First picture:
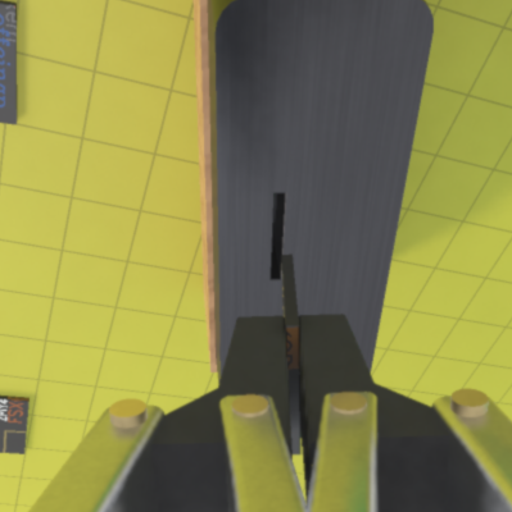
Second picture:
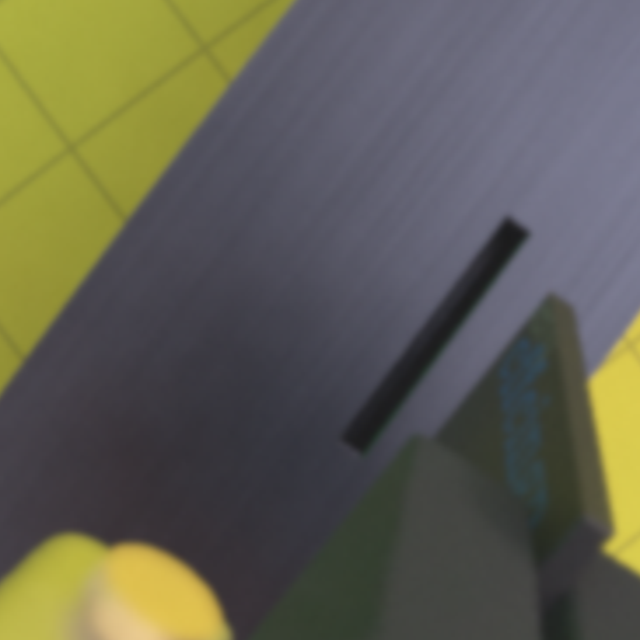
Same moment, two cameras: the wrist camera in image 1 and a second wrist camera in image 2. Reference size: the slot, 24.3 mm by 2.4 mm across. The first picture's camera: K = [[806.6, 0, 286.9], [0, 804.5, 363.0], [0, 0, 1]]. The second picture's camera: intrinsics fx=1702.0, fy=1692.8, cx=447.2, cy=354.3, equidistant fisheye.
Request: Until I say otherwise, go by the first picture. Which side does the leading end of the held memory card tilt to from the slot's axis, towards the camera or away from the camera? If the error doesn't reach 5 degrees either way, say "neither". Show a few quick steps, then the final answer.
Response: Leading end at (288, 312)
30 mm back along its center line: (293, 387)
If it were straight, that would be at (311, 431)
The difference has a component of 38.4 px towards the camera
At about 3.78 px/mm, that's 38.4 / 3.78 = 10.2 mm
Its back end leans asin(10.2 / 30) = 20° that way, so its leading end points away from the camera
Final answer: Away
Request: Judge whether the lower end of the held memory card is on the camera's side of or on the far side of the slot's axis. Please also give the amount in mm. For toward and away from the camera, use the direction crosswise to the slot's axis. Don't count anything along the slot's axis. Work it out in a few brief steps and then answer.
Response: Leading end at (288, 312), slot at (277, 238)
Gap along the axis ≈ 28.8 mm
Pushed straight in, it lands at (271, 222)
Its miss has a component of 17.2 px towards the camera
Scale that way ≈ 3.58 px/mm
Offset = 17.2 / 3.58 = 4.8 mm
Final answer: 4.8 mm to the camera's side
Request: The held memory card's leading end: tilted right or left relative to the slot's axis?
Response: Right
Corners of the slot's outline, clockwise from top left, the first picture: (274, 193), (285, 193), (280, 279), (270, 280)
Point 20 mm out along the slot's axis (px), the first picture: (289, 298)
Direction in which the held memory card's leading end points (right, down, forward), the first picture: [-0.03, -0.47, 0.88]
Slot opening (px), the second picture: (434, 336)
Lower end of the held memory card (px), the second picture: (458, 427)
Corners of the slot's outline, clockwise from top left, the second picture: (507, 216), (530, 233), (361, 456), (339, 440)
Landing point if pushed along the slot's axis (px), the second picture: (418, 389)
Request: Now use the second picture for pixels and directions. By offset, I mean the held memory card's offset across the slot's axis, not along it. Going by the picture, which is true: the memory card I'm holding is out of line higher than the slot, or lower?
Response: lower
